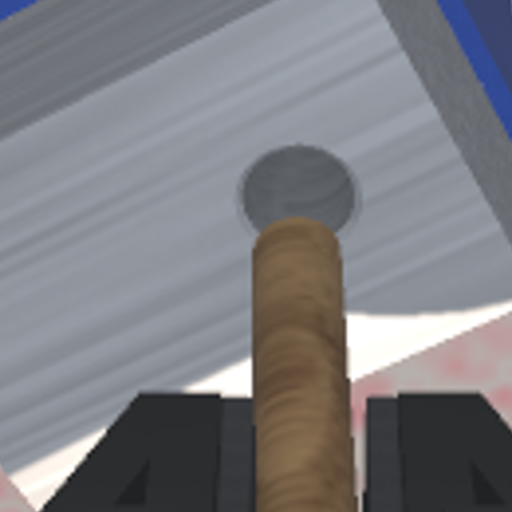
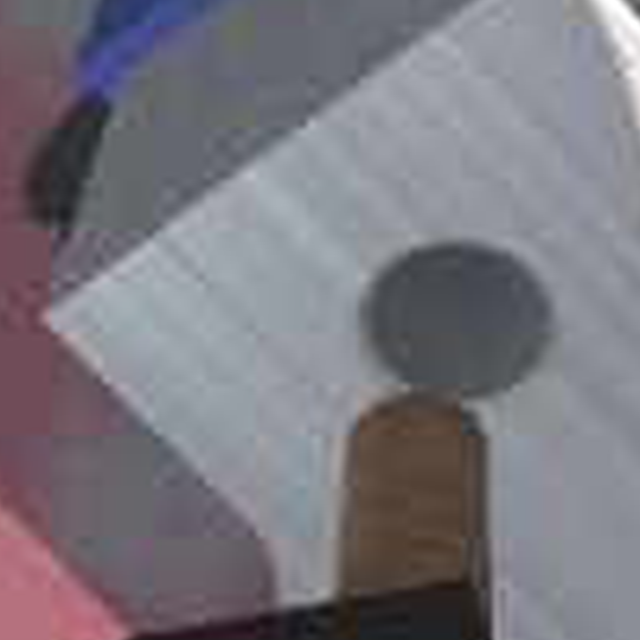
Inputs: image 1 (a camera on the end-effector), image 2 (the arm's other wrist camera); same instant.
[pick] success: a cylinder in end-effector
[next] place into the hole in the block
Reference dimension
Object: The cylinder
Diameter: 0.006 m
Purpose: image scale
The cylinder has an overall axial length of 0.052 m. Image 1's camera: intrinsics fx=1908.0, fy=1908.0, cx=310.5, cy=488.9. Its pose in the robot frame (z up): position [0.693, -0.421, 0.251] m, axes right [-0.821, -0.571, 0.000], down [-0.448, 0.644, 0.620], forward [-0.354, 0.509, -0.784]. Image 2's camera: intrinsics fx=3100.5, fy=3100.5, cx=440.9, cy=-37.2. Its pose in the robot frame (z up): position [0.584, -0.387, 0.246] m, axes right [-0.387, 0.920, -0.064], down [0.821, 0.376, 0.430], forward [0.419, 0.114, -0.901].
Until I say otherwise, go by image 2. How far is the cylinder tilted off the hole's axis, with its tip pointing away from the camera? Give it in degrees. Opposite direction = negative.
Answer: 2
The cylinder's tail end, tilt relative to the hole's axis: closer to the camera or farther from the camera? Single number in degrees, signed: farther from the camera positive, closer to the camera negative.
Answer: -2
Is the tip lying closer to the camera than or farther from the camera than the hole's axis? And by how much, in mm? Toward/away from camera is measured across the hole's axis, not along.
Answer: Farther, 0.4 mm
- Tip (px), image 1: (296, 254)
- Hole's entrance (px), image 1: (298, 201)
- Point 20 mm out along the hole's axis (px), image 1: (296, 359)
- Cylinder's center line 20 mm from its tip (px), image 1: (303, 446)
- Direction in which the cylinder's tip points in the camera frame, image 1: [-0.03, -0.67, 0.75]
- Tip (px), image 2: (417, 454)
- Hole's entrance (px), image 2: (458, 329)
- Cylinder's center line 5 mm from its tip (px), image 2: (415, 522)
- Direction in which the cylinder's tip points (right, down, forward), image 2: [0.01, -0.40, 0.92]
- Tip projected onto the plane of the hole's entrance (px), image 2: (432, 334)
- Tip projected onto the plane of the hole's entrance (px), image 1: (297, 186)
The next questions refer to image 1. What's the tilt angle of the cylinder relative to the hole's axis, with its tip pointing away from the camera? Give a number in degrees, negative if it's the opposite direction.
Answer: -3
